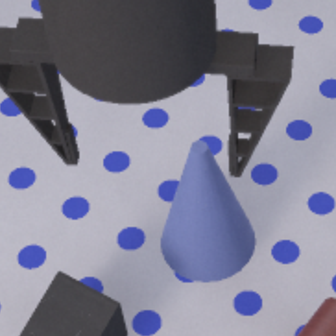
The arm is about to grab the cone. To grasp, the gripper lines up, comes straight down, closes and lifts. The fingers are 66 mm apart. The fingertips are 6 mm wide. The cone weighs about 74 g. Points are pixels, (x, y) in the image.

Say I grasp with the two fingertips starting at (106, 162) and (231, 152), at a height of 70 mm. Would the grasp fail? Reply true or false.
true
